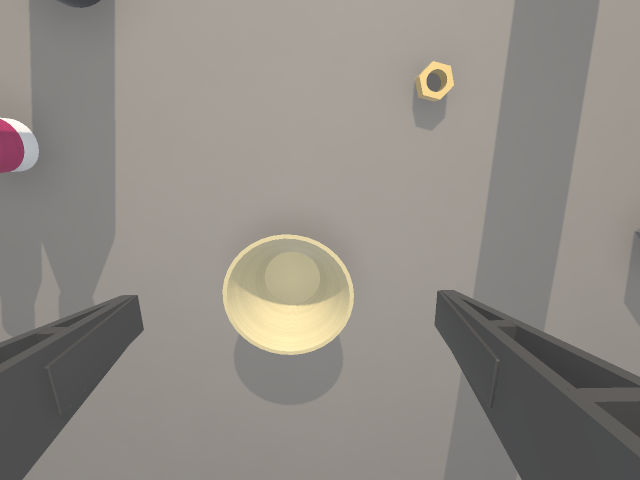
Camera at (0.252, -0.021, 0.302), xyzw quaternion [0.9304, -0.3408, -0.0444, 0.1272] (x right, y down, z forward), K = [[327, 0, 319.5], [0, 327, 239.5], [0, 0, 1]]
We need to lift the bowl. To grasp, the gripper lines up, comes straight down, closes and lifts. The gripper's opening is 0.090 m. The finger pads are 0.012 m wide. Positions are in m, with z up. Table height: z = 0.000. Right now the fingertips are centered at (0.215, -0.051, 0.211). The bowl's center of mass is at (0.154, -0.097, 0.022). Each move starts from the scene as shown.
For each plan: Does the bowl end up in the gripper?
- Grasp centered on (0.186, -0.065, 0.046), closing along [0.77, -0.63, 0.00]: No
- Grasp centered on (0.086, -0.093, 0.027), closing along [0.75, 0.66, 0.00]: No
